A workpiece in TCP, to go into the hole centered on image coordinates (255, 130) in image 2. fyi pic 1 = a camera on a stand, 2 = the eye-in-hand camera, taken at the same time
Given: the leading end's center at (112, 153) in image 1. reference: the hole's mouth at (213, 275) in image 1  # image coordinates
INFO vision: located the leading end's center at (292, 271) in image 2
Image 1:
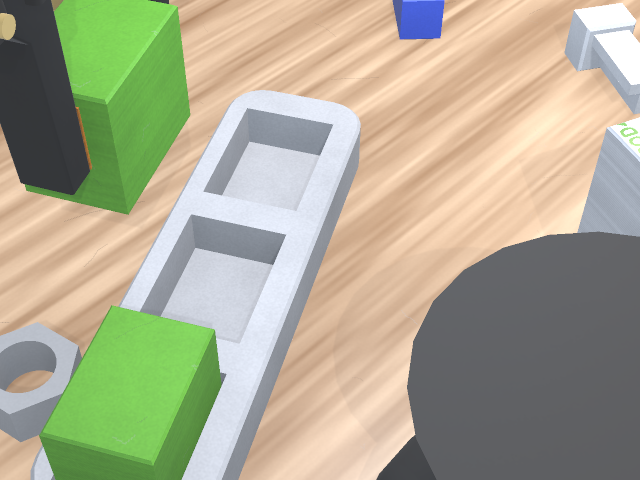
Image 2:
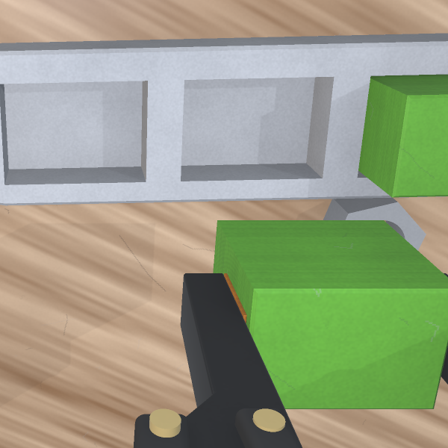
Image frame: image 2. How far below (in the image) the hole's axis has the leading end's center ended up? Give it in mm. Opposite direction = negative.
24.2

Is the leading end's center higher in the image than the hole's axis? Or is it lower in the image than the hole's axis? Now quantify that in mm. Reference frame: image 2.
lower, 24.2 mm
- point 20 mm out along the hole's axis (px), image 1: (208, 226)
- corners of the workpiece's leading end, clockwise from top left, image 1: (98, 99), (187, 118), (127, 214), (30, 191)
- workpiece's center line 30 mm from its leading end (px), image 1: (92, 57)
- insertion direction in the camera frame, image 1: [-0.01, 0.68, 0.73]
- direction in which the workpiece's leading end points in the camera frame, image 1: [-0.01, 0.68, 0.73]
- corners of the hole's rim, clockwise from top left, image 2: (184, 79), (334, 76), (322, 178), (180, 181)
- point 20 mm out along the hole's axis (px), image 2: (275, 150)
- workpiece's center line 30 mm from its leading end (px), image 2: (338, 338)
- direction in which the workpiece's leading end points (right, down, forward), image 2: [0.00, -0.35, 0.94]
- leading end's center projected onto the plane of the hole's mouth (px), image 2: (251, 209)
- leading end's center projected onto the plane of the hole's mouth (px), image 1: (133, 258)
